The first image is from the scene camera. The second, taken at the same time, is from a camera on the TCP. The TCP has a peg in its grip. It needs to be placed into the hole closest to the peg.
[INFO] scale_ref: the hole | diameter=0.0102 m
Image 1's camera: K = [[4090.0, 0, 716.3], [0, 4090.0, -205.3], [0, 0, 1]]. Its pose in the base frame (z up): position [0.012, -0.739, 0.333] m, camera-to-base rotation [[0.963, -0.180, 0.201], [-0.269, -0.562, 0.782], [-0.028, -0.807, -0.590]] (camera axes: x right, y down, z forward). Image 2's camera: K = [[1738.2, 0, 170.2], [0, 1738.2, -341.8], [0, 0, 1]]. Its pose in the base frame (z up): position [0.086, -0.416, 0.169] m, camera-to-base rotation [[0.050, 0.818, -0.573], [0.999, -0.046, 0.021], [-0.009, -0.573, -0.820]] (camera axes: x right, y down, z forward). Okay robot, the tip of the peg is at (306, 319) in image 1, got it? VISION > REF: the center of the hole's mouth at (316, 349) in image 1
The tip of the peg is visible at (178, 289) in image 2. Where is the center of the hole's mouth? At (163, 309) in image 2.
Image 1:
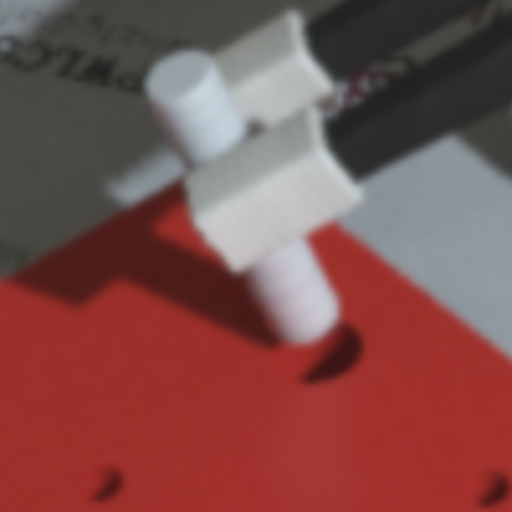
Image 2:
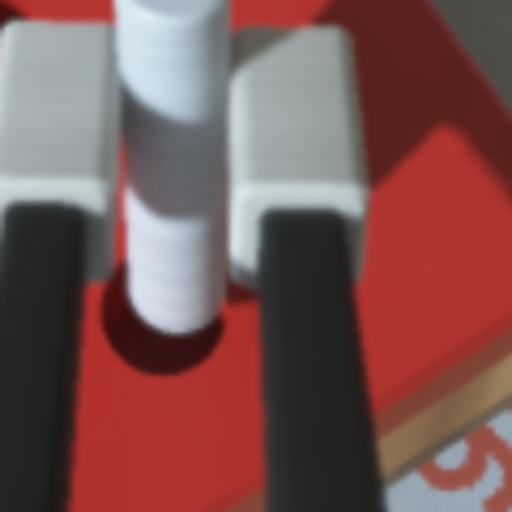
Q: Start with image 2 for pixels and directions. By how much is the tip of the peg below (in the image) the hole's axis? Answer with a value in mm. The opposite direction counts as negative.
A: -1
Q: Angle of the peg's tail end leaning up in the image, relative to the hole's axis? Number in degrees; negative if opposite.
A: 15
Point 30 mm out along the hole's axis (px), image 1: (291, 139)
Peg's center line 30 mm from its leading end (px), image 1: (205, 128)
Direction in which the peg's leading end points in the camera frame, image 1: [0.28, 0.74, 0.61]
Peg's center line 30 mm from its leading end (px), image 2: (174, 51)
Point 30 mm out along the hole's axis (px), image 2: (158, 188)
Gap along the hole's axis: 3 mm
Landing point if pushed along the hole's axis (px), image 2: (178, 301)
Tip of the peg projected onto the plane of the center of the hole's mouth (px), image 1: (309, 343)
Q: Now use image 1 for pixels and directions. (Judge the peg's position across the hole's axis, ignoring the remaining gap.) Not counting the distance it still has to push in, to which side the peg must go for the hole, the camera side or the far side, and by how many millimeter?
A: To the camera side, 1 mm.
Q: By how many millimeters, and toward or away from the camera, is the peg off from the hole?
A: 1 mm away from the camera.
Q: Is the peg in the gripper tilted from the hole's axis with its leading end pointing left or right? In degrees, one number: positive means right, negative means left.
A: 15
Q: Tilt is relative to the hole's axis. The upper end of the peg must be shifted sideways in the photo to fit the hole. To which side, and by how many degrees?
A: Right, 15°
